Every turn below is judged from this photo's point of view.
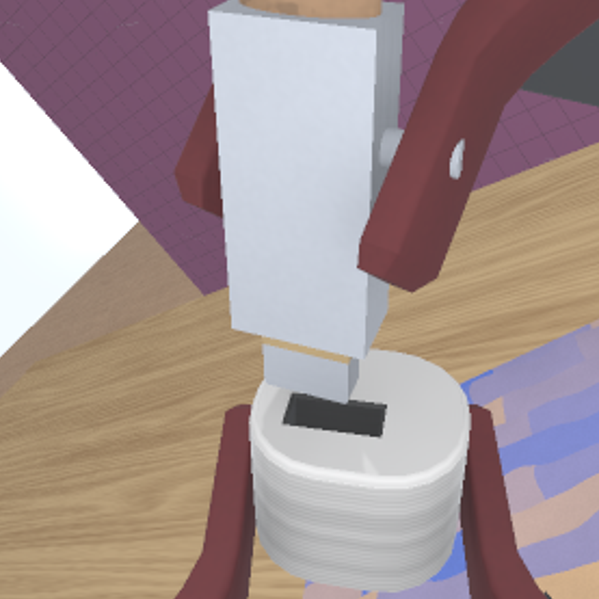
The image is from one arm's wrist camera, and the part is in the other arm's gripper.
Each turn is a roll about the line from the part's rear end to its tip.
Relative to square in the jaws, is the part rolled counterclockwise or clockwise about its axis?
Counterclockwise

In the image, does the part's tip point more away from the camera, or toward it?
Away
